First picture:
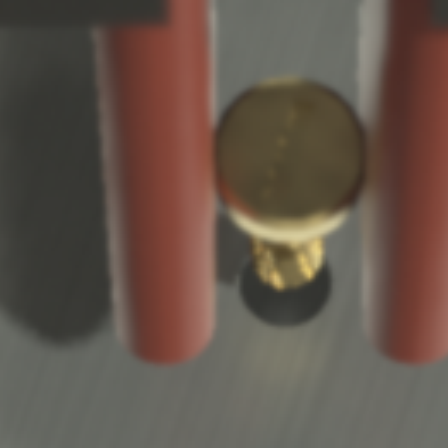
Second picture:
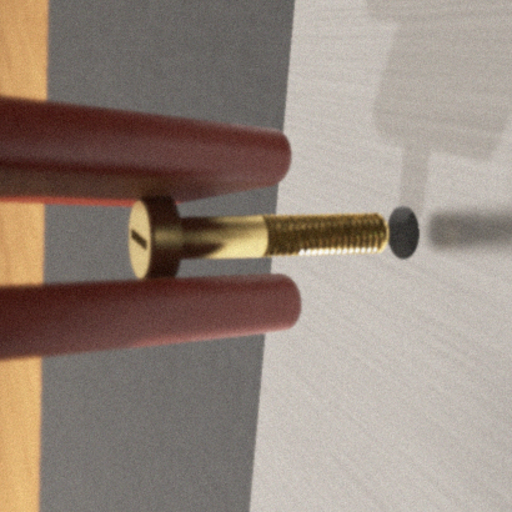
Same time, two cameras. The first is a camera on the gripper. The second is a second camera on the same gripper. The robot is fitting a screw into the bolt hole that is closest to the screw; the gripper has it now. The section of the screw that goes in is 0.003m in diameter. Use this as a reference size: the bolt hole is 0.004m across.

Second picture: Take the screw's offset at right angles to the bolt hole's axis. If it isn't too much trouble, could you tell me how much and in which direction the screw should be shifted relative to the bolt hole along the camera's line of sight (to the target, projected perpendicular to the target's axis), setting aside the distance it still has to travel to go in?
0.7 mm away from the camera

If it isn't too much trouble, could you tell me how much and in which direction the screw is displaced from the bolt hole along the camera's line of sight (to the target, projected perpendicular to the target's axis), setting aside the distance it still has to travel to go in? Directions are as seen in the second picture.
0.7 mm toward the camera

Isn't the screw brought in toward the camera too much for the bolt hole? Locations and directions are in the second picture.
Yes
